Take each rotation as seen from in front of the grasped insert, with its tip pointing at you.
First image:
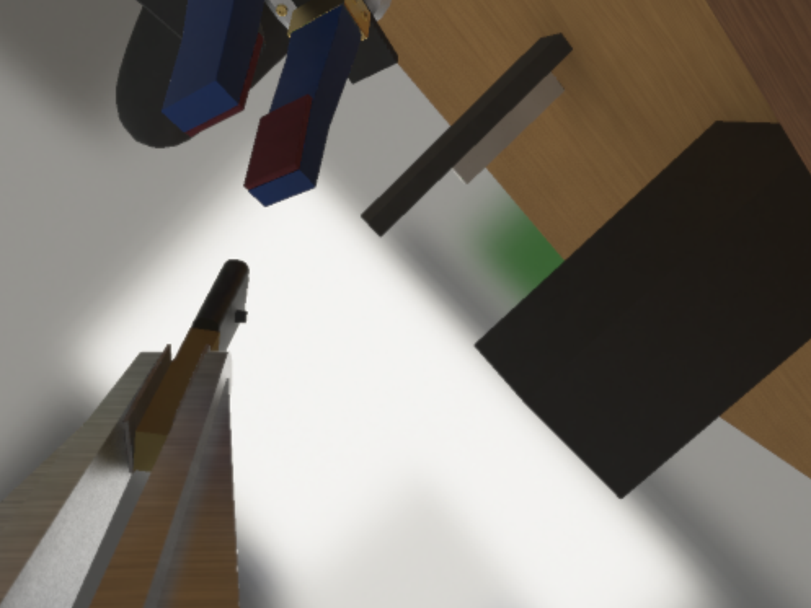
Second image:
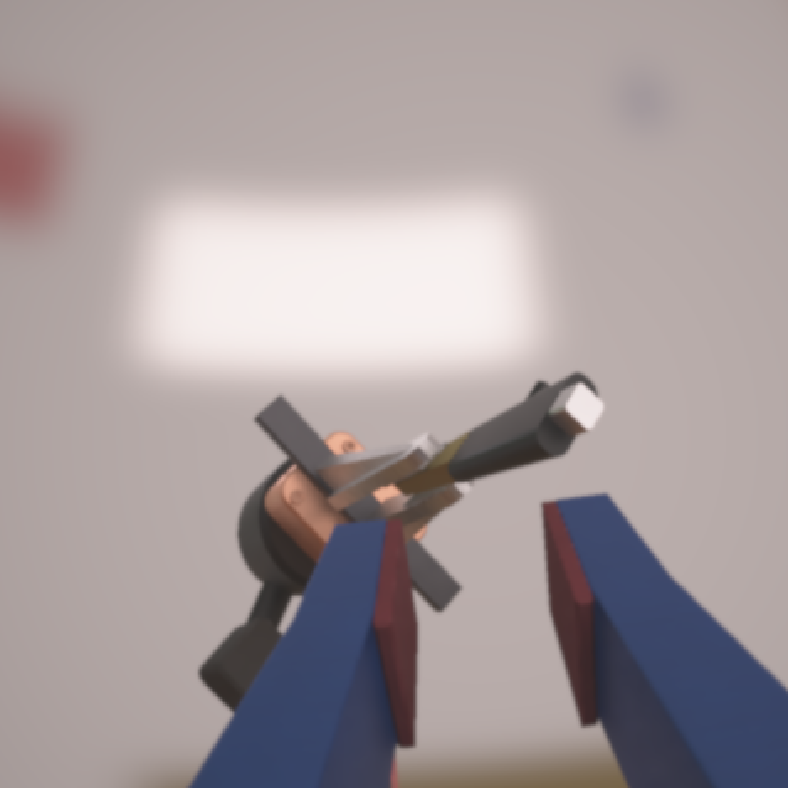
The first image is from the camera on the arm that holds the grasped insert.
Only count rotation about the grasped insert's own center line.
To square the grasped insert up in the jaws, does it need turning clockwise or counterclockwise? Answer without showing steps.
clockwise
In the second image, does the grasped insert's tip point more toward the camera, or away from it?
toward
